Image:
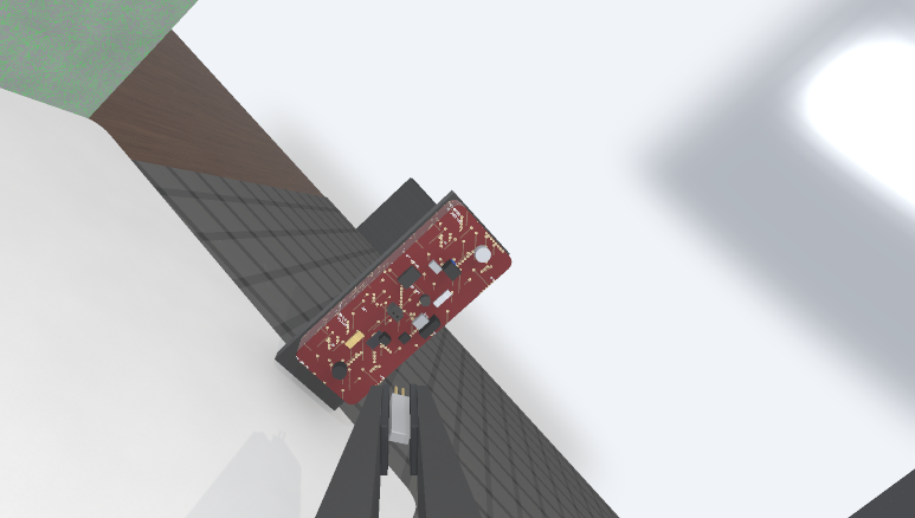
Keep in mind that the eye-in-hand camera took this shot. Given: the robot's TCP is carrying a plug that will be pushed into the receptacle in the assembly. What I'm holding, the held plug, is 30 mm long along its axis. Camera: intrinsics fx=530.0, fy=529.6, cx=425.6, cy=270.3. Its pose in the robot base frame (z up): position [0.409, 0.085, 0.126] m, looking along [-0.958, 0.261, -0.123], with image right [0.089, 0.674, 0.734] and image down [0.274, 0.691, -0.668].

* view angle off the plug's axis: 29°
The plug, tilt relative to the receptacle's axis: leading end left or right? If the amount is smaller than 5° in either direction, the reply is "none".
none
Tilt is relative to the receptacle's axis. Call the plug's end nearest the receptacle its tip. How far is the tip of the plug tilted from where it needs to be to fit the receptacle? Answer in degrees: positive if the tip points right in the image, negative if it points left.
+2°
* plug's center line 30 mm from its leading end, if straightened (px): (403, 437)
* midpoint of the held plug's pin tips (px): (399, 388)
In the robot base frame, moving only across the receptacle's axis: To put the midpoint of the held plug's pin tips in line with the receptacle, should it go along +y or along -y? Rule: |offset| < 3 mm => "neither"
neither
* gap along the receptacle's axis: 69 mm
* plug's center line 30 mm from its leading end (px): (399, 437)
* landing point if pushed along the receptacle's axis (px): (393, 318)
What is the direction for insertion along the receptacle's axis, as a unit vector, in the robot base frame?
[-1.00, 0.00, 0.00]
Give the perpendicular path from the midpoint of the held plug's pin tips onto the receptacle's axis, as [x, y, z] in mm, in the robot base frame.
[0.0, -0.6, 1.8]
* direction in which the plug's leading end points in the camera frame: [-0.05, -0.28, 0.96]
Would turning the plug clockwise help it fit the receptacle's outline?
Yes.
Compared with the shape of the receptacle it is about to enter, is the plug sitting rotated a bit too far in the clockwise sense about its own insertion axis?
No
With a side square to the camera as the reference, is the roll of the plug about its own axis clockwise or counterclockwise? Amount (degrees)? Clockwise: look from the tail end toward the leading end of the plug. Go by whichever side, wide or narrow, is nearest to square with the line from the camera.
Hard to tell from this view: probably between 33° clockwise and 7° counterclockwise. I'd look again from closer, or from another side.
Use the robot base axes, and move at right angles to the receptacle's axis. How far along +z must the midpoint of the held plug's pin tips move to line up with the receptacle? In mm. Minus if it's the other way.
2
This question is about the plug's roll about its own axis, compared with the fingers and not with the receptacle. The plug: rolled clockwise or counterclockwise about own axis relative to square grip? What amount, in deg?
Can't tell exactly from this view: probably between 23° clockwise and 17° counterclockwise. I'd look again from closer, or from another side.
